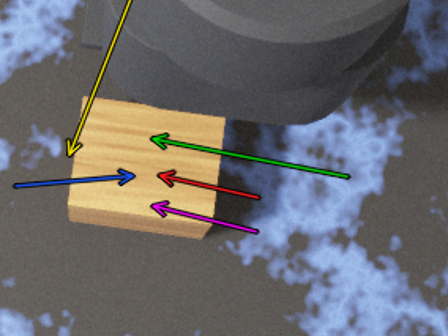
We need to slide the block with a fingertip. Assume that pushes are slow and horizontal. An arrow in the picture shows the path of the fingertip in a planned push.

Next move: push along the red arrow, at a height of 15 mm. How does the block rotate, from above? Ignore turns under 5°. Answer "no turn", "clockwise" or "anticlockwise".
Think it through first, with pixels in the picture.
The push goes from (258, 197) to (160, 175).
In the picture, it goes mostly left.
The center of mass is at (144, 170).
The push's line passes through the center of mass.
Pushing left, through the center of mass, slides it with almost no turn.
Answer: no turn
